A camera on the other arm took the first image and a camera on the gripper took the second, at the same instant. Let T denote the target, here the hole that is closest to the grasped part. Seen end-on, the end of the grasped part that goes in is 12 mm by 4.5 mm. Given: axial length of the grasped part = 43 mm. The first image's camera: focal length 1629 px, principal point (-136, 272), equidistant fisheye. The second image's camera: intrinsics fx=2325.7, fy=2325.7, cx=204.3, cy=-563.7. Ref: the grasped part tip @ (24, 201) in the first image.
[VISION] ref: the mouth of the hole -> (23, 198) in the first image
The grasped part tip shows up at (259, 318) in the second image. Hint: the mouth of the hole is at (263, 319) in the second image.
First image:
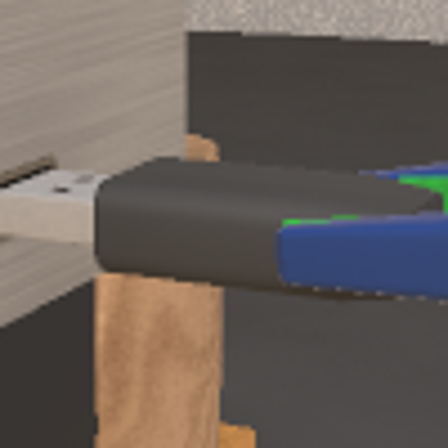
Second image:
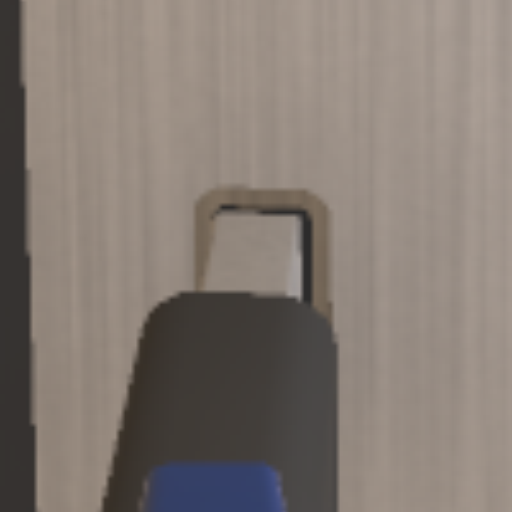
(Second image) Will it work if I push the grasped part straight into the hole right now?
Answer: Yes. It's lined up and straight, so guide it straight in.

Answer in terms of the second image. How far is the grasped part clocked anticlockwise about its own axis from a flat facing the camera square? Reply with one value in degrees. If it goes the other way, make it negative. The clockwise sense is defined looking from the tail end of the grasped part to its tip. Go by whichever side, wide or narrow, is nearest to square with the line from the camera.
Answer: 8

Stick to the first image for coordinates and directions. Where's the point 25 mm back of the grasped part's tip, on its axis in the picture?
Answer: (249, 224)

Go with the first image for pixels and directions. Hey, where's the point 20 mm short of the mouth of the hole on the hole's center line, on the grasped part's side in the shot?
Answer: (201, 217)

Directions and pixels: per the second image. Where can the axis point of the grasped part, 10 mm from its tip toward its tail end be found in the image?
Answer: (244, 427)

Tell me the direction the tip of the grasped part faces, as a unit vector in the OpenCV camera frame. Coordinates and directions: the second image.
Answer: [0.09, -0.16, 0.98]

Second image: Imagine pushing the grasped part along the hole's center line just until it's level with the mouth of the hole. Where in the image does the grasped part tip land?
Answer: (259, 316)

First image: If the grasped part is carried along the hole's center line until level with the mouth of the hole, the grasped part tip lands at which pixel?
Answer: (23, 201)
